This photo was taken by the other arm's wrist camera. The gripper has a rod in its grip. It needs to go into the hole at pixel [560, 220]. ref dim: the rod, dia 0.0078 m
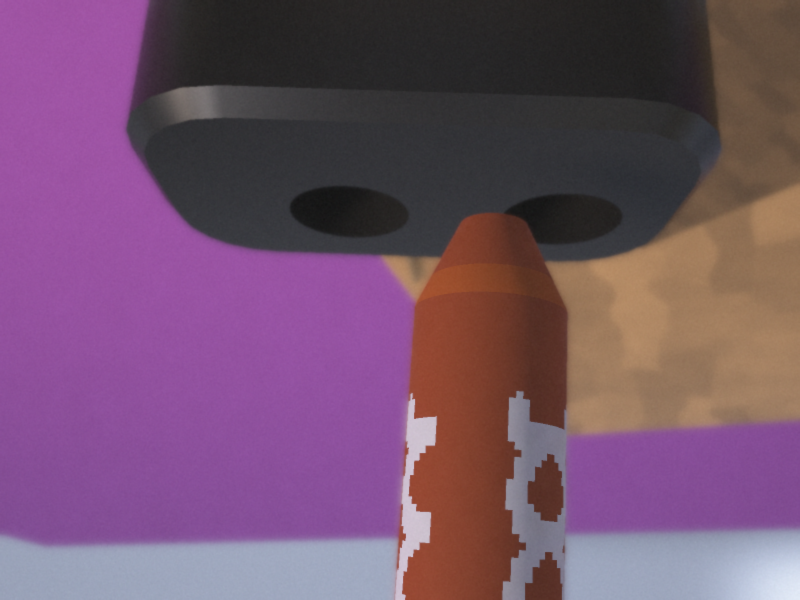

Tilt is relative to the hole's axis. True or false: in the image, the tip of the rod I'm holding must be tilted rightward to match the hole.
False

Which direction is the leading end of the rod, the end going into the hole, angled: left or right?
right

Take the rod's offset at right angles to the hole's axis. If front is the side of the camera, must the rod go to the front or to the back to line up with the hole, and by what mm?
To the back, 12.0 mm.

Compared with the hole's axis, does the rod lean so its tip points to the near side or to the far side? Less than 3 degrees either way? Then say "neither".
neither
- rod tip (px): (493, 226)
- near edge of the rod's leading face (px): (492, 212)
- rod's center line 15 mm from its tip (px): (481, 520)
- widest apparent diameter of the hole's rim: 122 px
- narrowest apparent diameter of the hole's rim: 50 px
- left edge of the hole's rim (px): (500, 222)
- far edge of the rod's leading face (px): (495, 238)
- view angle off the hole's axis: 65 degrees
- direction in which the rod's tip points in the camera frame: [0.07, -0.96, 0.28]
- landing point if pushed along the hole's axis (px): (494, 131)
